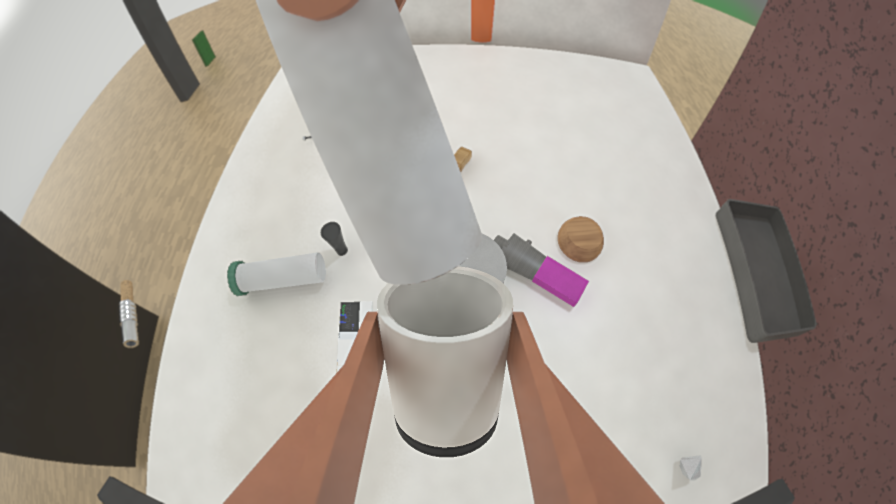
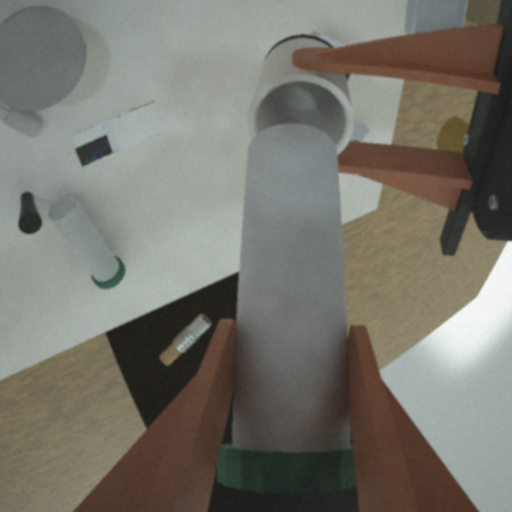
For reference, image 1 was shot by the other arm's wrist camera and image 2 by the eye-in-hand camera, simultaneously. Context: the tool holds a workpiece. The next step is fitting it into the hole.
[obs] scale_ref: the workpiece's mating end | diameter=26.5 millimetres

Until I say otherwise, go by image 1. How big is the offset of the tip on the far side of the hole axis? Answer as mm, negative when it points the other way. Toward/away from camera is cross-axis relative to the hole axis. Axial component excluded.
2.4
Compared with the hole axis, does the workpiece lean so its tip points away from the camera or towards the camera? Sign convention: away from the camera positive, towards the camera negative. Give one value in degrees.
1
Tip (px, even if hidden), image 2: (292, 150)
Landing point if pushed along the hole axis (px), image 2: (293, 132)
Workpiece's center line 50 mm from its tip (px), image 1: (345, 51)
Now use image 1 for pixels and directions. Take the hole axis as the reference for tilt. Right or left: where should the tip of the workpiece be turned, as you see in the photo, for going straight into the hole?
left
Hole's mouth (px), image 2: (300, 123)
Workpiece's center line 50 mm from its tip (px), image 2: (291, 314)
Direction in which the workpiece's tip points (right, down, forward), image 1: [0.34, 0.83, 0.44]
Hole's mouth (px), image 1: (444, 298)
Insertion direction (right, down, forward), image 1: [0.00, 0.90, 0.44]
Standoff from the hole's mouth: 11.1 mm
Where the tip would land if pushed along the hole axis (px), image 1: (431, 293)
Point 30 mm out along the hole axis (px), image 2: (298, 177)
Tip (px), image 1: (430, 253)
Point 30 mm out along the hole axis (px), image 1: (443, 179)
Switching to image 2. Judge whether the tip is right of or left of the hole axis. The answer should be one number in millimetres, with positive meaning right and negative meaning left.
-2.0
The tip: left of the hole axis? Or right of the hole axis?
Left
